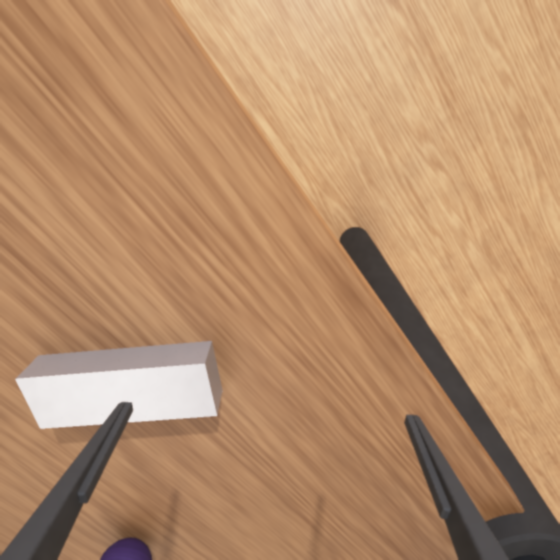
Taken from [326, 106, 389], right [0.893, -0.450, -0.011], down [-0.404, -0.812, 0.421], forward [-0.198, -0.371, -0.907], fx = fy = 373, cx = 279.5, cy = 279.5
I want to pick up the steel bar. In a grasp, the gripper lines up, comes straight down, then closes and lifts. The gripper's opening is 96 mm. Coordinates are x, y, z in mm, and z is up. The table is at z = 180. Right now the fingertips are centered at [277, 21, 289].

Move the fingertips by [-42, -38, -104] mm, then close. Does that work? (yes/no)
no

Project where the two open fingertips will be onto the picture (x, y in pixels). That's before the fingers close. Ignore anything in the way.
[173, 351] and [317, 358]

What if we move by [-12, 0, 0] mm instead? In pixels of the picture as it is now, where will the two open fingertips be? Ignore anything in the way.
[105, 417] and [371, 429]

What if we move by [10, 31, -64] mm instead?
[160, 253] and [363, 263]

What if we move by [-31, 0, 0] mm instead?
[65, 433] and [325, 445]

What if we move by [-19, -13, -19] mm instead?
[131, 408] and [357, 419]

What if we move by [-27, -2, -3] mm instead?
[80, 428] and [335, 439]

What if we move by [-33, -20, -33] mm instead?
[128, 407] and [331, 417]

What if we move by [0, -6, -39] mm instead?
[172, 351] and [383, 361]

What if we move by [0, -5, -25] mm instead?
[162, 371] and [391, 381]
